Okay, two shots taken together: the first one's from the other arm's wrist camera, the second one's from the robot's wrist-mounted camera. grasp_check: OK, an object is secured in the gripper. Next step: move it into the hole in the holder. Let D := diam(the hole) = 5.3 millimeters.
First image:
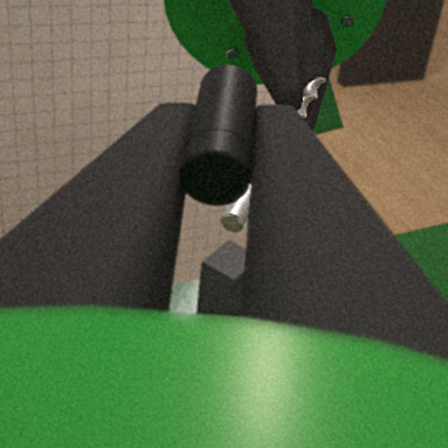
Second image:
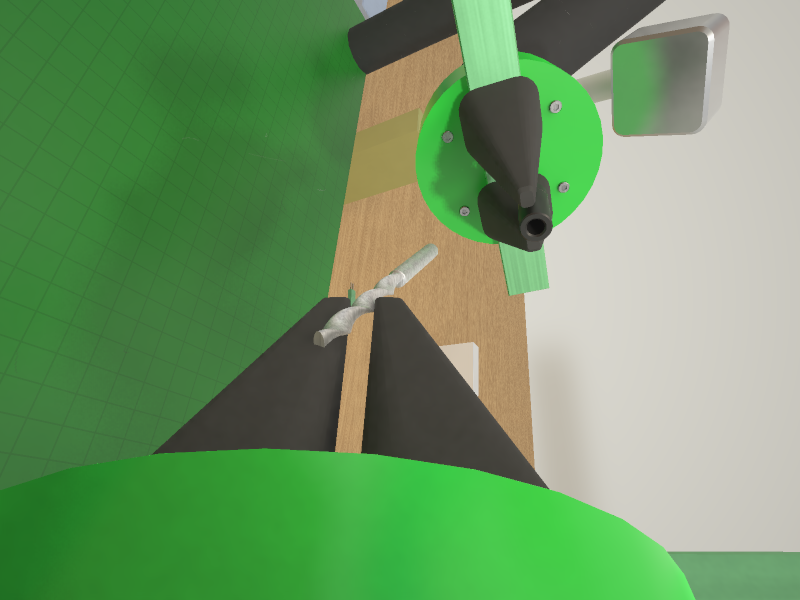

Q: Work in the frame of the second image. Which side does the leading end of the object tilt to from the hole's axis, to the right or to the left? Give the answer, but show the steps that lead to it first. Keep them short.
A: Leading end at x=431, y=250
50 mm back along its center line: x=370, y=301
If it were straight, that would be at x=402, y=354
The difference has a component of 32.4 px to the left
At about 4.27 px/mm, that's 32.4 / 4.27 = 7.6 mm
Its back end leans asin(7.6 / 50) = 9° that way, so its leading end points to the right
Answer: right
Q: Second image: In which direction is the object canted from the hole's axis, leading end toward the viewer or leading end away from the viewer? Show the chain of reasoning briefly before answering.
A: Leading end at x=431, y=250
50 mm back along its center line: x=370, y=301
If it were straight, that would be at x=402, y=354
The difference has a component of 43.4 px toward the viewer
At about 3.38 px/mm, that's 43.4 / 3.38 = 12.8 mm
Its back end leans asin(12.8 / 50) = 15° that way, so its leading end points away from the viewer
Answer: away
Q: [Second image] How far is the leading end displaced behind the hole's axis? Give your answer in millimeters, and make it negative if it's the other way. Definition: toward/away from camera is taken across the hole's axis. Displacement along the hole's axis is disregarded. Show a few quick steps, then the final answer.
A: The second image: leading end at x=431, y=250, hole at x=535, y=227
The first image: leading end at x=230, y=224, hole at x=228, y=89
Let g be the gap along the axis, d the offset away from the second image's camera, and s the offset to the right in the second image
s ≈ -31.4 mm
In the second image it looks 2.3 mm out along the axis: 0.45 g + 0.87 d + 0.22 s = 2.3
In the first image it looks -26.8 mm out along the axis: 0.51 g - 0.36 d + 0.78 s = -26.8
Solving: g = 2.2 mm, d = 9.5 mm
Answer: 9.5
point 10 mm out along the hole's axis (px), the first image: x=233, y=62
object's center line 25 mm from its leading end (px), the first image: x=269, y=161
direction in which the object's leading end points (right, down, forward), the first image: [-0.31, 0.43, -0.85]
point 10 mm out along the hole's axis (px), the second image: x=537, y=243
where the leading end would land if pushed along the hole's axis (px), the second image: x=432, y=247
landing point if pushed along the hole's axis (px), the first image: x=230, y=231
